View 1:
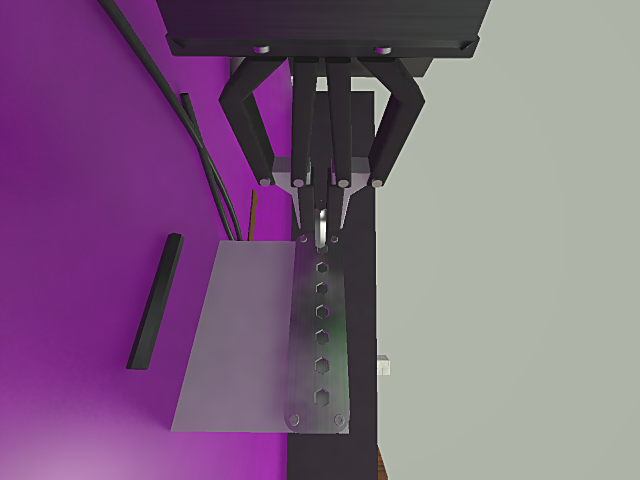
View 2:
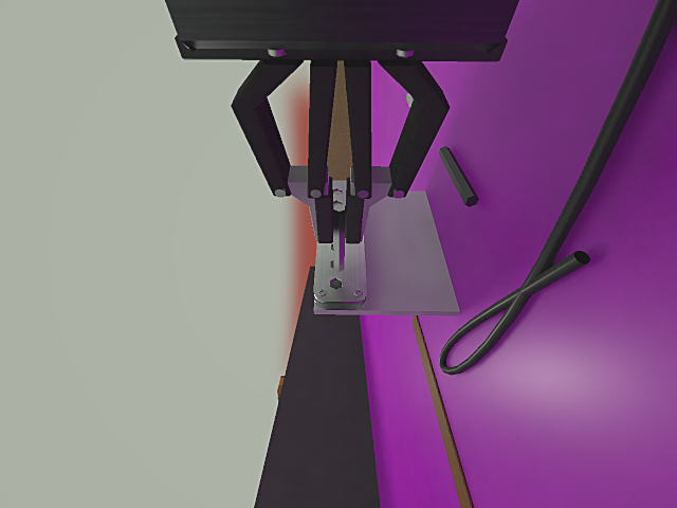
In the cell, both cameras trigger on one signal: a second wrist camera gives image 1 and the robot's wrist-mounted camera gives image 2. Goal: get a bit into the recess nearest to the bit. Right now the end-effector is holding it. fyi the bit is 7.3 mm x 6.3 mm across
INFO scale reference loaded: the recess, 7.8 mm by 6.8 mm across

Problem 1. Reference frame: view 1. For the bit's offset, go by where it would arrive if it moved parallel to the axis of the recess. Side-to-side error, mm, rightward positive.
-1.7 mm
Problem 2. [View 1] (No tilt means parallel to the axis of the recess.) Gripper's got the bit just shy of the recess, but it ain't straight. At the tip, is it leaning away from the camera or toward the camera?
Away
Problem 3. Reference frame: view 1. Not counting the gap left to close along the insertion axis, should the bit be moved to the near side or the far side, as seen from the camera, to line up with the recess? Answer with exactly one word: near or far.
far
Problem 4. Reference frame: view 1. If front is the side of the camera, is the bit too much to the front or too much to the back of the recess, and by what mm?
Too much to the front, 3.5 mm.
